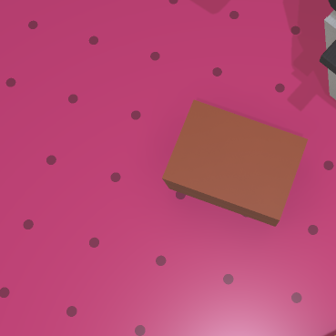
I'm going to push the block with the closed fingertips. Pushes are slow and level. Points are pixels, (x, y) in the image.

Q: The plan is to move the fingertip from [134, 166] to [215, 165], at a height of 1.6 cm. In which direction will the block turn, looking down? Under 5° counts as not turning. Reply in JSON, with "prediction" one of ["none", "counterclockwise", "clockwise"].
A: {"prediction": "none"}
